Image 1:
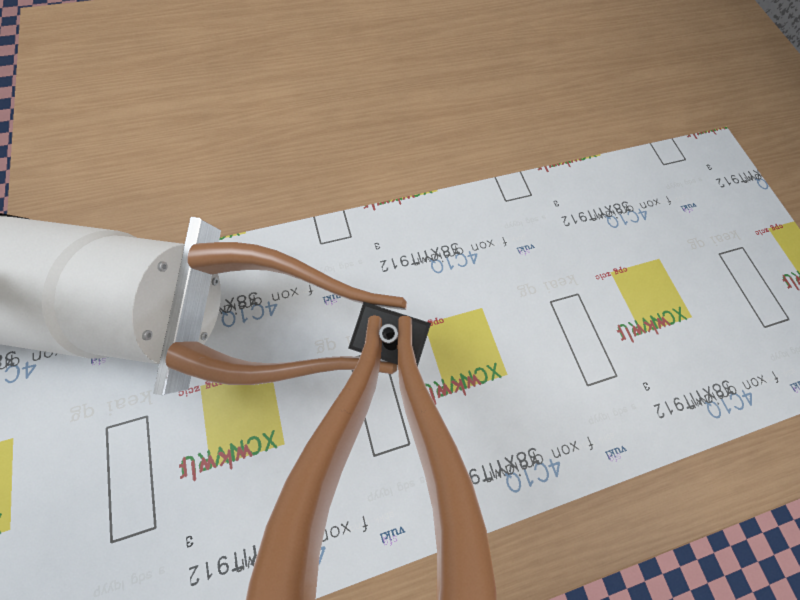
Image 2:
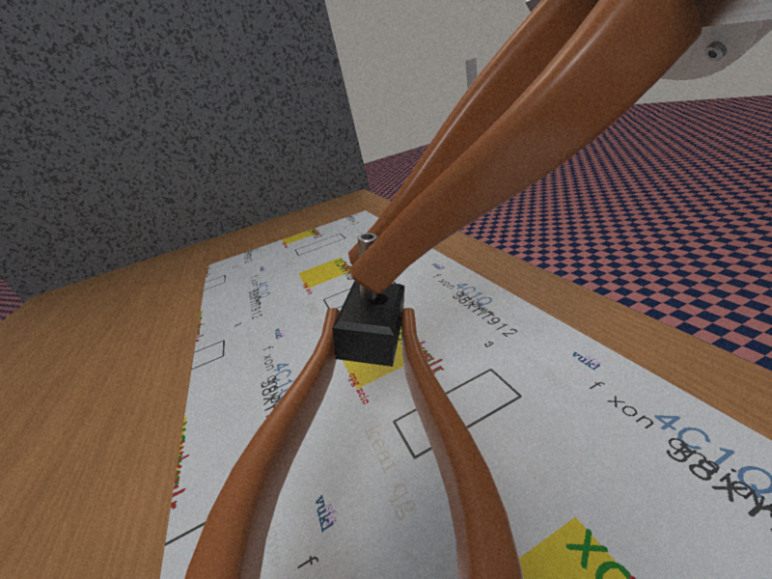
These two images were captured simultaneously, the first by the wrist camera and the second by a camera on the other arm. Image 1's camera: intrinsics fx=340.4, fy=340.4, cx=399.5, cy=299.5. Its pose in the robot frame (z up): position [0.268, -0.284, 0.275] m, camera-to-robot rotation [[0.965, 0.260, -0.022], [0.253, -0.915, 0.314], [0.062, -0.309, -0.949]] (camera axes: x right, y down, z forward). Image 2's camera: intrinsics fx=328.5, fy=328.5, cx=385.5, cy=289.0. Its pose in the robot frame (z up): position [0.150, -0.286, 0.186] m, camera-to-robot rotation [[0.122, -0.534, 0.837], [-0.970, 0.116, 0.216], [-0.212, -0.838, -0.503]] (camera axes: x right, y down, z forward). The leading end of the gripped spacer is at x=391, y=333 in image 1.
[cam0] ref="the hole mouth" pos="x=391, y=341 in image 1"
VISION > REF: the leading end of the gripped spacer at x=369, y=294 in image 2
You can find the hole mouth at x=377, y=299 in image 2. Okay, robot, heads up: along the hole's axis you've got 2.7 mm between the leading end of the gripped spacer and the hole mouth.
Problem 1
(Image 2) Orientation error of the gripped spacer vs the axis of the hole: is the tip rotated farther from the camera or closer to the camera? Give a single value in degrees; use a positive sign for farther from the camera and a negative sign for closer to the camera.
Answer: 0

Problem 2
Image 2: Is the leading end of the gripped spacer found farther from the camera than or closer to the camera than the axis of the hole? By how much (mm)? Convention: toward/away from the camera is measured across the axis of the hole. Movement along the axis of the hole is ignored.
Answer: 0 mm
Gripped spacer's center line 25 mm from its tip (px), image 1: x=388, y=333
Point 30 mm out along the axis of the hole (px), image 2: x=377, y=234
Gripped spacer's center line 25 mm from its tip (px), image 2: x=367, y=240
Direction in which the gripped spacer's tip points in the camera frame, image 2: [-0.01, 0.83, 0.56]
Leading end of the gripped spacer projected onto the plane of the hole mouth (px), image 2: x=369, y=299
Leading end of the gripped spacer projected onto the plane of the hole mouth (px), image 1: x=391, y=333
